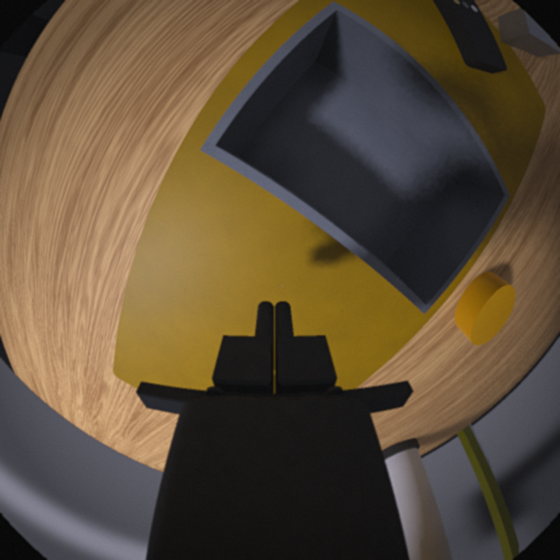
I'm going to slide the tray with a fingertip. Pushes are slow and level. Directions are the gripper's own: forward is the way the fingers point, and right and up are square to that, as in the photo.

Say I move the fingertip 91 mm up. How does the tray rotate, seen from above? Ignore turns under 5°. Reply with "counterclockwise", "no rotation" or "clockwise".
clockwise

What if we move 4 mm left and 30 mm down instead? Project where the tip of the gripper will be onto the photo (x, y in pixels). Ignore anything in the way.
(266, 351)

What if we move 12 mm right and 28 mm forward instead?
(292, 284)
